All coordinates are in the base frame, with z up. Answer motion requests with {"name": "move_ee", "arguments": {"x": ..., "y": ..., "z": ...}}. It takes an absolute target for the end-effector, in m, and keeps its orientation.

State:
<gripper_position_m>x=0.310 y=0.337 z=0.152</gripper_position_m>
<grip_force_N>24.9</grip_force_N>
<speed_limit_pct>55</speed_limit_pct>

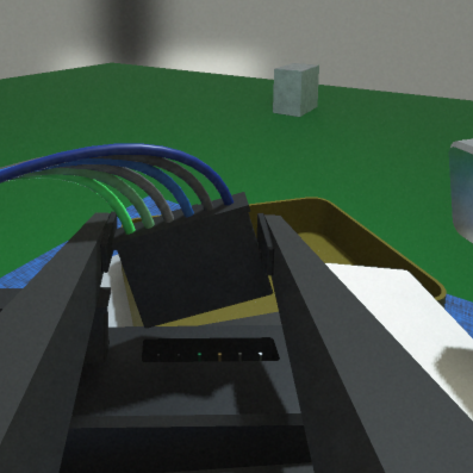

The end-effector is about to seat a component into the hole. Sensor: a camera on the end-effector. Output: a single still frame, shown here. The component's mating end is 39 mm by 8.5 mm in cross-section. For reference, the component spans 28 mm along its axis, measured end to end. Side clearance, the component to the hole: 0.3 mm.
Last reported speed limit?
55%

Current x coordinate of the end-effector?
0.310 m
